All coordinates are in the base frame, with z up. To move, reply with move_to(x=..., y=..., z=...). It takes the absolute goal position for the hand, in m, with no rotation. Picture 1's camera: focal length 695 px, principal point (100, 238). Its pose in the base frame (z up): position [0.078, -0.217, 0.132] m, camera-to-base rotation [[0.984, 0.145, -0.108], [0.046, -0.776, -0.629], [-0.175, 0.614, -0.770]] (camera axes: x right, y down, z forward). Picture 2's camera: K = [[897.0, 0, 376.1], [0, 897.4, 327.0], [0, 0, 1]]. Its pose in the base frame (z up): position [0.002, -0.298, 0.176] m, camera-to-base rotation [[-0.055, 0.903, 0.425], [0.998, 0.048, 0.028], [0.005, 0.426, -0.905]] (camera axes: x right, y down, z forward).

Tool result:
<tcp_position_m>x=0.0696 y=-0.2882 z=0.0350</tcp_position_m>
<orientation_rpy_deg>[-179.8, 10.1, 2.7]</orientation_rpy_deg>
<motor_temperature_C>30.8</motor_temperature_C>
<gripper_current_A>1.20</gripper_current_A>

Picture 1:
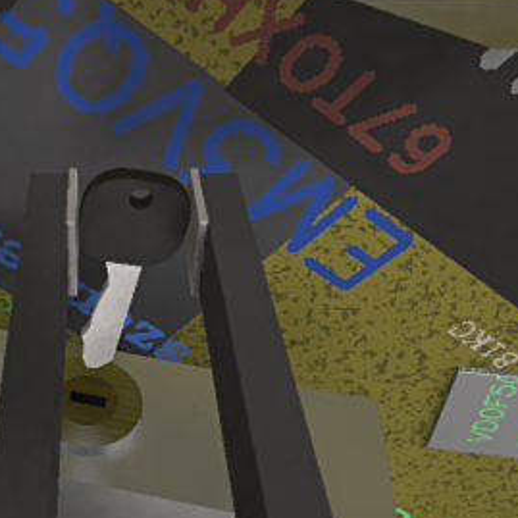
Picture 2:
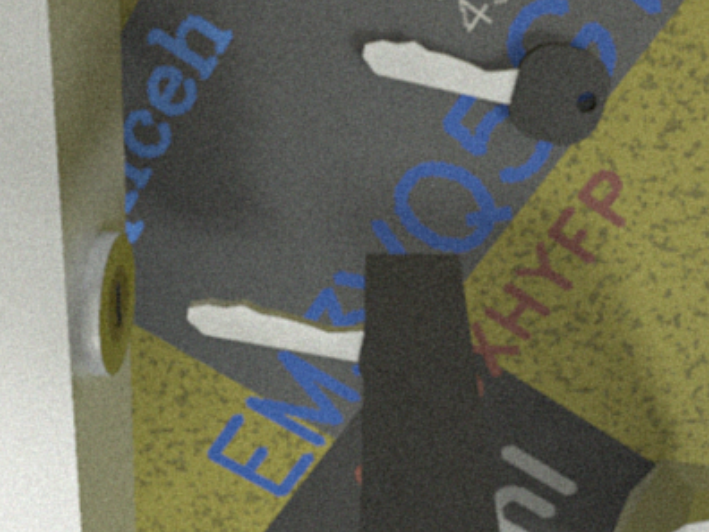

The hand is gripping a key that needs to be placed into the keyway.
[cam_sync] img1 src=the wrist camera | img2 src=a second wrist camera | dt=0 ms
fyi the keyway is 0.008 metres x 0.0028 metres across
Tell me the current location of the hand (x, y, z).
x=0.0696 y=-0.2882 z=0.0350
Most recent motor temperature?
30.8 C
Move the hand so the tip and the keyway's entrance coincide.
move_to(x=0.0692, y=-0.2999, z=0.0350)
